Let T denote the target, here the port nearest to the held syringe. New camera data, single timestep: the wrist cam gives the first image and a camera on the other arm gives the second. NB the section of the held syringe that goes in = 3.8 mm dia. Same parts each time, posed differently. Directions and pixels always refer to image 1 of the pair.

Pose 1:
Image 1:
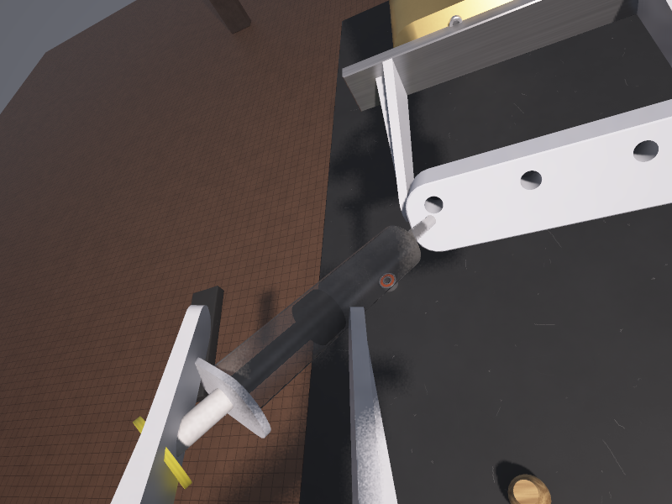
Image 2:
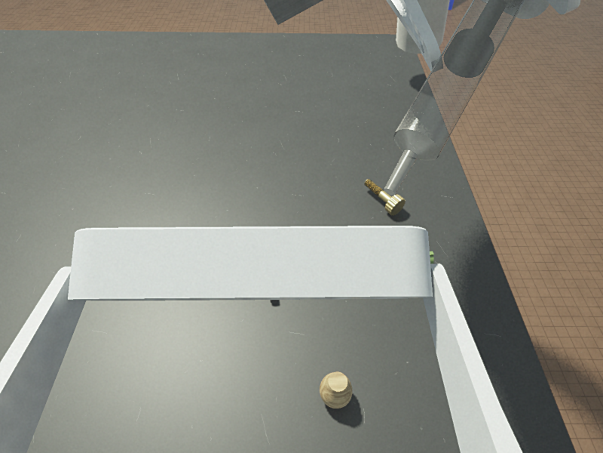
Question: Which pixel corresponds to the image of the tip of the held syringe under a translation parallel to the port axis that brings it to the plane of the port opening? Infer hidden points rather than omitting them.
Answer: (433, 206)

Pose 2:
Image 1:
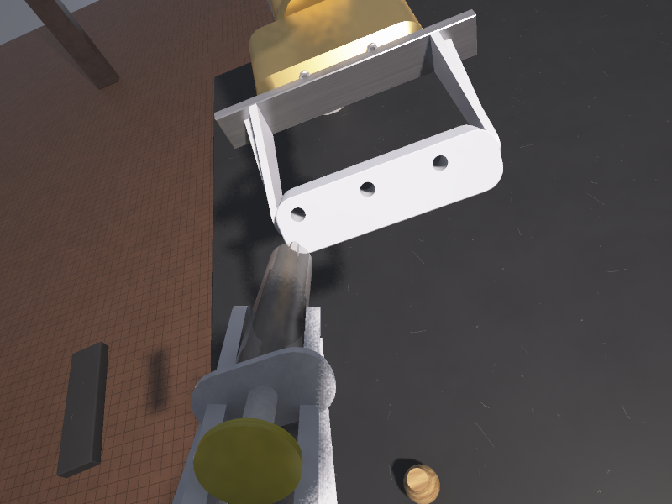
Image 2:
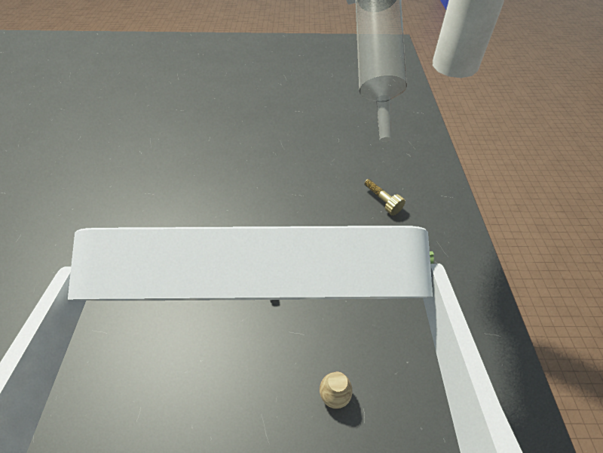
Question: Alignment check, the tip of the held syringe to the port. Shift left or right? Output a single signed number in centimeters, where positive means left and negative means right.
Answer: 0.11
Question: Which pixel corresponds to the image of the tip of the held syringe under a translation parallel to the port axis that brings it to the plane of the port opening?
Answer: (299, 221)
